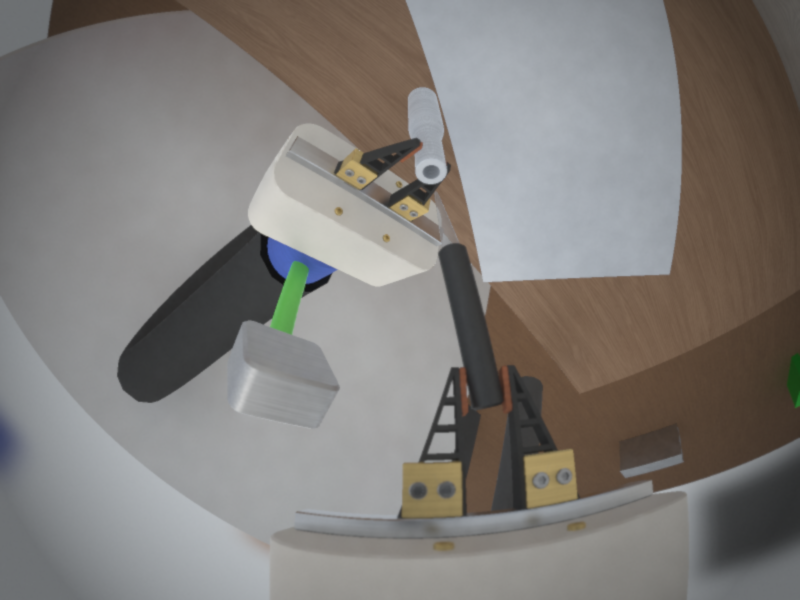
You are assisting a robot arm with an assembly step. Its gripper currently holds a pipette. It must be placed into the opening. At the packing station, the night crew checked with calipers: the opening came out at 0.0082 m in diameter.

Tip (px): [435, 192]
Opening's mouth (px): [431, 172]
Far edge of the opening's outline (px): [432, 178]
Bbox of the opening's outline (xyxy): [422, 164, 439, 179]
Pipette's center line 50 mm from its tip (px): [465, 304]
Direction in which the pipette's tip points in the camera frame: [-0.17, -0.93, 0.33]
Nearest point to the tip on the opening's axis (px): [434, 198]
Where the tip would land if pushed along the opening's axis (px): [432, 166]
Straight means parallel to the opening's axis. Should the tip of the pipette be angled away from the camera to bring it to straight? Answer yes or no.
yes
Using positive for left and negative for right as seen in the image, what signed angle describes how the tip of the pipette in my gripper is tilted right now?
8°
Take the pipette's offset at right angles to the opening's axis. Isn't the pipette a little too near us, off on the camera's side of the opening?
Yes
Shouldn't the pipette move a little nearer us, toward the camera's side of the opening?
No
